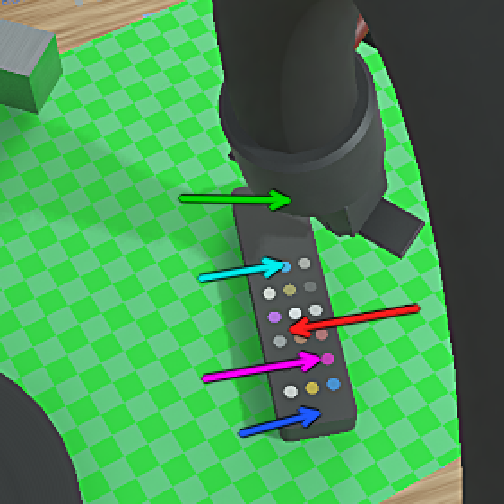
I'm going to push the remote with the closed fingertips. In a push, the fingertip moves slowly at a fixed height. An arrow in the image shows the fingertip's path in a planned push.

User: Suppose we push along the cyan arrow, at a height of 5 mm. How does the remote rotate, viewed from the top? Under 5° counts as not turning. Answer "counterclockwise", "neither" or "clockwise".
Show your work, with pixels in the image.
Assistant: The push goes from [201, 278] to [279, 265].
In the image, it goes mostly right.
The center of mass is at [291, 303].
The push's line passes above the center of mass.
Pushing right, above the center of mass, turns it clockwise.
Answer: clockwise
